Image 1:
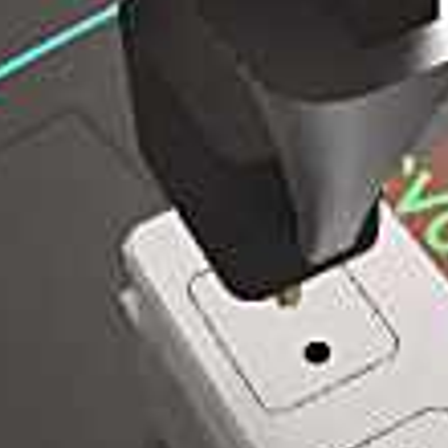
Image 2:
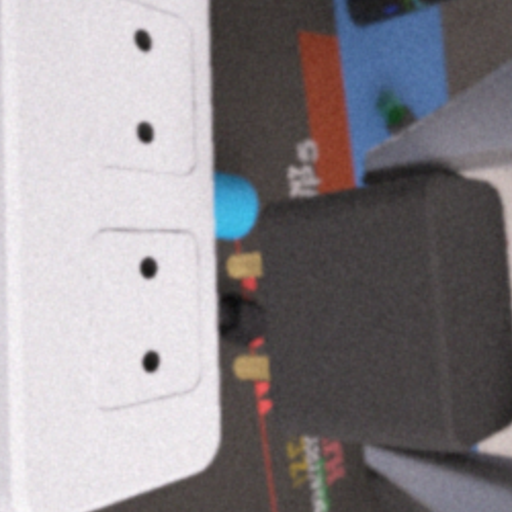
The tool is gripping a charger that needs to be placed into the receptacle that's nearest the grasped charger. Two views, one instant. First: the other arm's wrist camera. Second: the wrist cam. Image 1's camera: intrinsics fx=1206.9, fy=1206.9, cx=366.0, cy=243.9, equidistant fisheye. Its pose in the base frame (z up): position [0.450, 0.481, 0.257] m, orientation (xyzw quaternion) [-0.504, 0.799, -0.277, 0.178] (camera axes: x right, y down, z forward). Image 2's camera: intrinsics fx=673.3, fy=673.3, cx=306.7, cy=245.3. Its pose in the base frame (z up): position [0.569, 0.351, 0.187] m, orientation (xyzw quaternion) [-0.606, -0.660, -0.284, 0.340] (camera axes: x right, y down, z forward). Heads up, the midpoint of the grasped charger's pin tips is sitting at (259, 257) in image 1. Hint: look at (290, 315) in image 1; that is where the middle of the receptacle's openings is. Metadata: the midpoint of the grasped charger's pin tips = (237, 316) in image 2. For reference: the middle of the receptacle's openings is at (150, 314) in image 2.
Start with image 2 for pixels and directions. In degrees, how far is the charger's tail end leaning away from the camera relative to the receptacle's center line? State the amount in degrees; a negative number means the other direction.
-1
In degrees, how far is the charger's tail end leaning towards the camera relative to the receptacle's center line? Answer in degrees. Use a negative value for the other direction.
+1
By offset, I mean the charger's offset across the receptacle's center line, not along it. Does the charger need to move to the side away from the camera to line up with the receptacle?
No
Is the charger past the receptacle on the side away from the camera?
Yes
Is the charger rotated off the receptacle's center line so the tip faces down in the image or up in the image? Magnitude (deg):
down, 3°
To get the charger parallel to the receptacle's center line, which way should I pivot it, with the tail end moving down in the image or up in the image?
down
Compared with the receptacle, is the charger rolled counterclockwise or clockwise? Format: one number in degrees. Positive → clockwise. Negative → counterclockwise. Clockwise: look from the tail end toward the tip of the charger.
0
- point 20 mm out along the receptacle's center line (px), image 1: (284, 246)
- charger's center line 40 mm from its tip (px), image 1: (250, 93)
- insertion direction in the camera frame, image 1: [0.01, 0.62, 0.78]
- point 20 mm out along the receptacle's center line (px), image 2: (220, 317)
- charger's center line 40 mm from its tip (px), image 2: (423, 308)
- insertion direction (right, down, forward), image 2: [-0.79, 0.04, 0.61]
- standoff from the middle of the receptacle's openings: 19.9 mm
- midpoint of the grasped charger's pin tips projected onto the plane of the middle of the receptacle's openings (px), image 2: (167, 314)
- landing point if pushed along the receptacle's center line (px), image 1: (268, 325)
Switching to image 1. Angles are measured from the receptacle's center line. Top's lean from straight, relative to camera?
3° toward the camera.
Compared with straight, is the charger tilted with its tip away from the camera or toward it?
It's tilted with its tip away from the camera.
